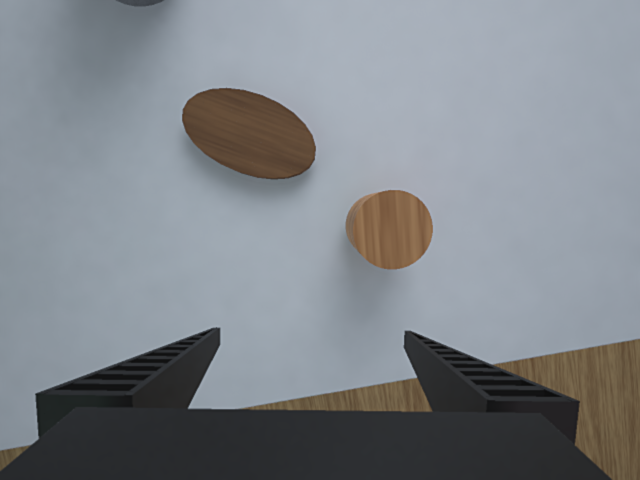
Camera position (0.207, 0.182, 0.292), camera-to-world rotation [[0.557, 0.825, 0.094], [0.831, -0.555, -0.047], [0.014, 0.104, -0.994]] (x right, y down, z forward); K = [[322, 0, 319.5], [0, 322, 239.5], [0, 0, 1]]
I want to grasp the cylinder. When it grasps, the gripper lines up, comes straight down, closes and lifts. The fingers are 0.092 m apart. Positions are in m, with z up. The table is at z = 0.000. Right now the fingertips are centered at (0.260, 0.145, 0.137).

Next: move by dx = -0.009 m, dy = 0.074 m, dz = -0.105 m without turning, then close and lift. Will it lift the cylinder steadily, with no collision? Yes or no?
Yes
